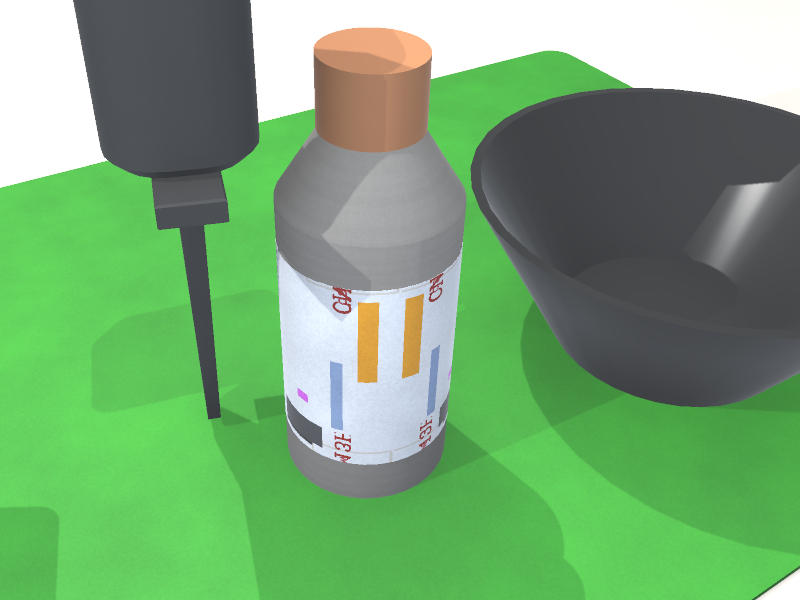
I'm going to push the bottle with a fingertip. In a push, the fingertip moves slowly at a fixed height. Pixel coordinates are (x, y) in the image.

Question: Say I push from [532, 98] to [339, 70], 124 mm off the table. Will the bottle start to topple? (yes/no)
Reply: yes
